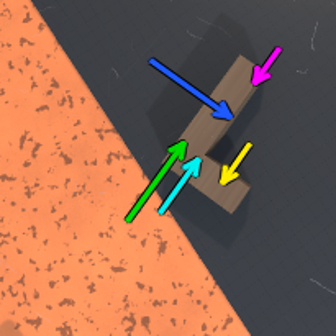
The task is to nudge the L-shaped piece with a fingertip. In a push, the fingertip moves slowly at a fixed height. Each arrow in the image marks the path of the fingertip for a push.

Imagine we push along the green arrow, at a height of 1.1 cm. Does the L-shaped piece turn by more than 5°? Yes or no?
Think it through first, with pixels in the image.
The push goes from (128, 219) to (183, 143).
In the image, it goes mostly up.
The center of mass is at (217, 136).
The push's line passes left of the center of mass.
Pushing up, left of the center of mass, turns it clockwise.
Answer: Yes
